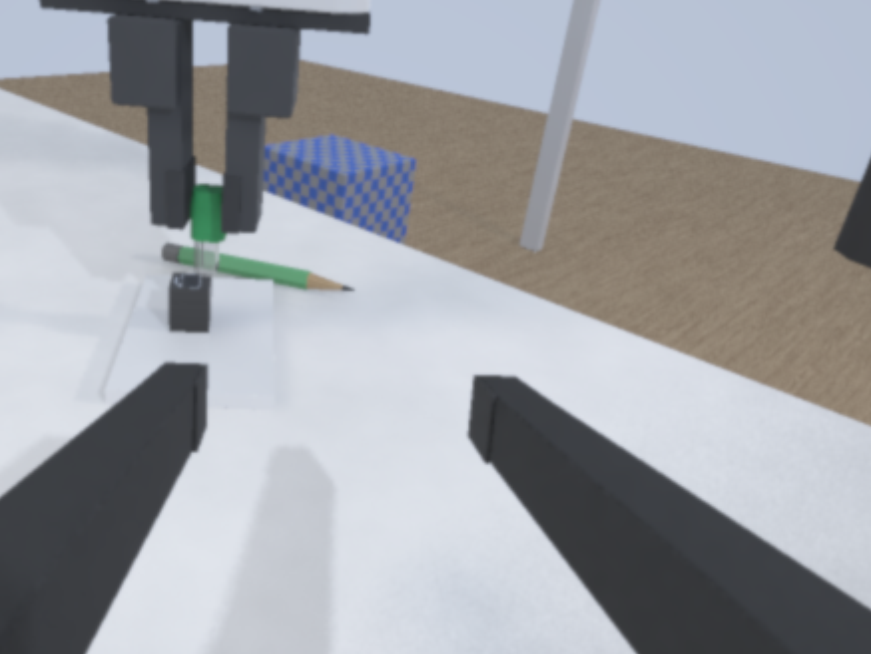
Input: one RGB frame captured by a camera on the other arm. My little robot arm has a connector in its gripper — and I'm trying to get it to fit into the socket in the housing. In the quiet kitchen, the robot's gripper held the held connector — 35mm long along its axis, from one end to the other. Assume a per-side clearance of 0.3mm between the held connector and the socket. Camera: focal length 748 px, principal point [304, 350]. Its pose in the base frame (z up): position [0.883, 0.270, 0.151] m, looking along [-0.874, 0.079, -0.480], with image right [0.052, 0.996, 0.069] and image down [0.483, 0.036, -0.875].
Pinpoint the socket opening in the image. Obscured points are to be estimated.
[190, 281]
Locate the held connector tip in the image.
[208, 271]
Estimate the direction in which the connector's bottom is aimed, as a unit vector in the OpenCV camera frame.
[-0.07, 0.87, 0.48]
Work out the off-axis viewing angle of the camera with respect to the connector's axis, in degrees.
67.0°
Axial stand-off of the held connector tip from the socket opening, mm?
5 mm
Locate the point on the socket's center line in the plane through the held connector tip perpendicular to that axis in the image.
[190, 270]
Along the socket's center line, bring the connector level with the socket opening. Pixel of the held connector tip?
[208, 282]
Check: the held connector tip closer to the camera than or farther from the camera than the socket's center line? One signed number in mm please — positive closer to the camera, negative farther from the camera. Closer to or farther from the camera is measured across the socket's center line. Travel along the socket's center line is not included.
1
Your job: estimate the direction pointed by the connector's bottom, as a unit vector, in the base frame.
[0.00, 0.00, -1.00]
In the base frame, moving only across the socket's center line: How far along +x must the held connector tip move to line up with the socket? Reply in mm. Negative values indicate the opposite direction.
-1
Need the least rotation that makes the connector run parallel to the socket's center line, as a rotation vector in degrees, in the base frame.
[0, 0, 0]
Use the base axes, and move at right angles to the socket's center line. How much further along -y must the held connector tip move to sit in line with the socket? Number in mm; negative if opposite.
7
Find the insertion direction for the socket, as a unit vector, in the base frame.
[0.00, 0.00, -1.00]
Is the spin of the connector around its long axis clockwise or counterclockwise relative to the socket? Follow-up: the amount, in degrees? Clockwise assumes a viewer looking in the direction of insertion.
Can't tell exactly from this view: somewhere between 10.0° clockwise and 23.0° counterclockwise. A closer look or another angle would help.
